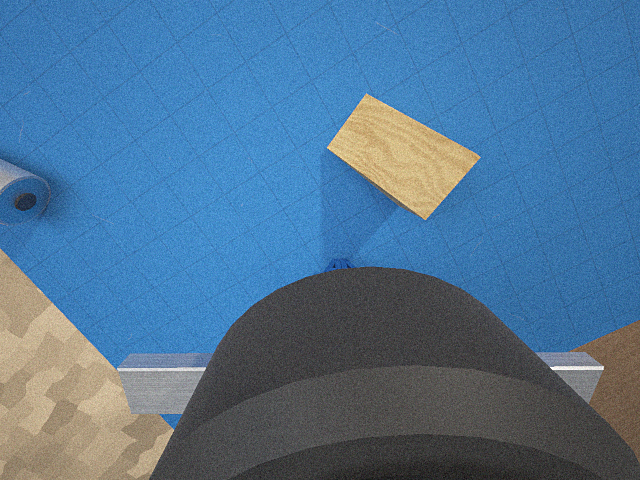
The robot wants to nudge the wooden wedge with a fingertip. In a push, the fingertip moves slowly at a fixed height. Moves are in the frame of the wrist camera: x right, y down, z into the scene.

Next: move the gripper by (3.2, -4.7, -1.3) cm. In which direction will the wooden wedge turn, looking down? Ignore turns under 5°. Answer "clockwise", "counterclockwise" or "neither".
counterclockwise

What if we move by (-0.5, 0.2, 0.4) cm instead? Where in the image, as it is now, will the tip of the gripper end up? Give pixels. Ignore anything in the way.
(329, 269)
